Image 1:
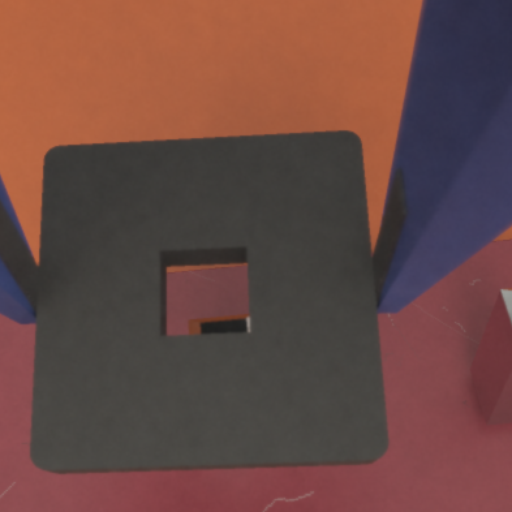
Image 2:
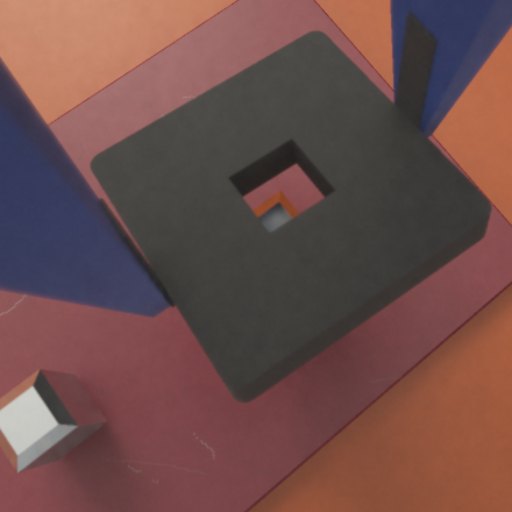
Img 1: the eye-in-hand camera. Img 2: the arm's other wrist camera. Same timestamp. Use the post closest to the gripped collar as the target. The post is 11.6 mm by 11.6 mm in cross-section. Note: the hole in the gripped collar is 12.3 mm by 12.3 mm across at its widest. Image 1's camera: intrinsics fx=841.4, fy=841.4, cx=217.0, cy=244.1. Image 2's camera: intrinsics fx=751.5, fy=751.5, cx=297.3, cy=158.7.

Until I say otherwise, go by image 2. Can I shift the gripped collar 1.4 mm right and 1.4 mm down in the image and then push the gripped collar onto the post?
No. That move goes the wrong way. Tilt the gripped collar's top 9 deg right and 15 deg down in the image, pivoting on its bottom. Twist it 4 deg counterclockwise, as seen from its top. Shift the gripped collar 1.4 mm left and 1.4 mm down in the image. Then guide it straight on.
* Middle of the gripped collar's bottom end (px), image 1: [208, 304]
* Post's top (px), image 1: [225, 340]
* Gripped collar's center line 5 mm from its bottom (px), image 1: [205, 295]
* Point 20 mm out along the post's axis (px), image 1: [218, 268]
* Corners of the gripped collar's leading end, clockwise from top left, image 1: [56, 167], [356, 151], [383, 464], [44, 474]
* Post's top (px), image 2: [275, 230]
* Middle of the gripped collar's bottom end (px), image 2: [286, 207]
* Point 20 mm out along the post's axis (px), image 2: [280, 202]
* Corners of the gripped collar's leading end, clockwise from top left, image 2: [99, 184], [321, 54], [492, 232], [240, 409]
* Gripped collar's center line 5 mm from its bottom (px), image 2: [283, 192]
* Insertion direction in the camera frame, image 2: [-0.06, 0.31, 0.95]
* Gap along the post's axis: 11.2 mm
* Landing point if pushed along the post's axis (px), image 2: [283, 222]
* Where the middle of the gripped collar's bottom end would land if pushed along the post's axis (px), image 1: [212, 343]
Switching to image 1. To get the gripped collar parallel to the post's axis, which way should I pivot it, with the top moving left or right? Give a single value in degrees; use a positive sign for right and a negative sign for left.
2
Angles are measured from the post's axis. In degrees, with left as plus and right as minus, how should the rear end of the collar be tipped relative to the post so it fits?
-2°
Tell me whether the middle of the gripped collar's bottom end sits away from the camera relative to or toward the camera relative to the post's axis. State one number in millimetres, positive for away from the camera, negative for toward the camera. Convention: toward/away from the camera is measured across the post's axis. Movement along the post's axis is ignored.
-0.2
